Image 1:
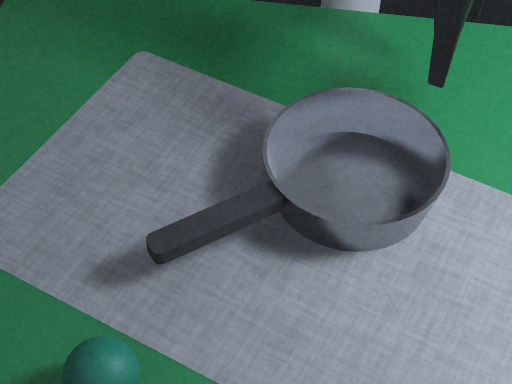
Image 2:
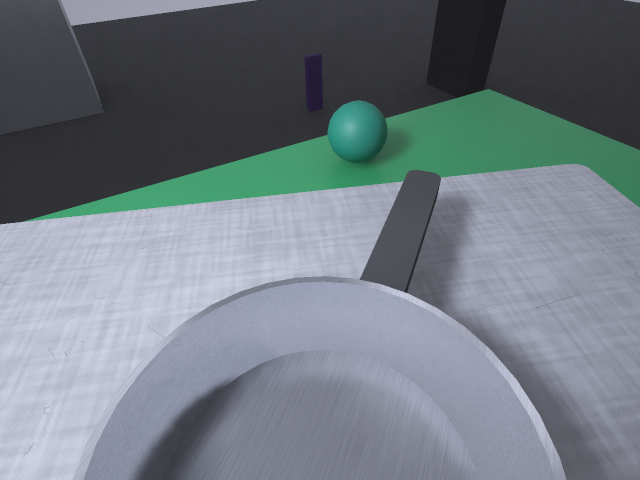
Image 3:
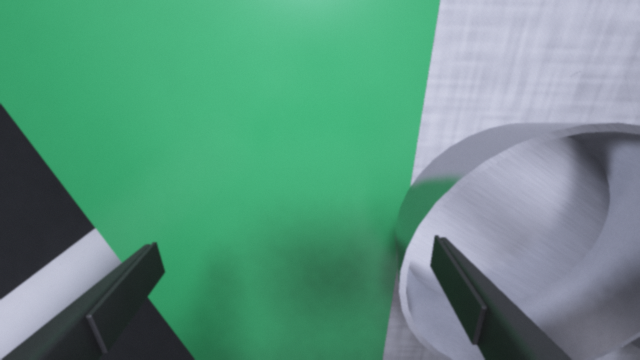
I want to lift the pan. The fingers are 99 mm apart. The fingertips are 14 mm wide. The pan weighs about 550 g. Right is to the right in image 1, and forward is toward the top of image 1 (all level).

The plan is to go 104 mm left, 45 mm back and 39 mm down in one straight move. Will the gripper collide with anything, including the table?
No
